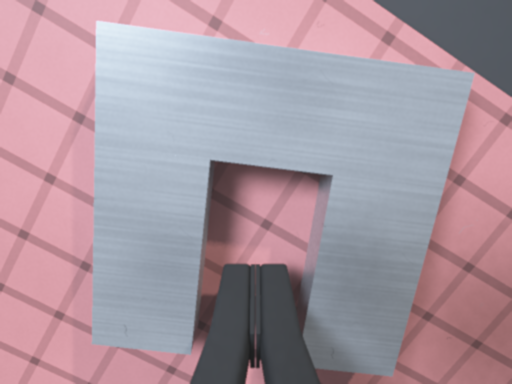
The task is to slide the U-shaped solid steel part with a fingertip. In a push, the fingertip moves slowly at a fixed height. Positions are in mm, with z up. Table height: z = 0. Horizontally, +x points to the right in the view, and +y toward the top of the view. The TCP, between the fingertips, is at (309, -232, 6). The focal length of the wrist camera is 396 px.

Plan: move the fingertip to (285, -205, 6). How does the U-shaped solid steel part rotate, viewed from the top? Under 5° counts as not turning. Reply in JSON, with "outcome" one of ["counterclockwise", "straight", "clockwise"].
{"outcome": "clockwise"}

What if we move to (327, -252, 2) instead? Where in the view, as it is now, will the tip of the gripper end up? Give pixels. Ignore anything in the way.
(309, 329)
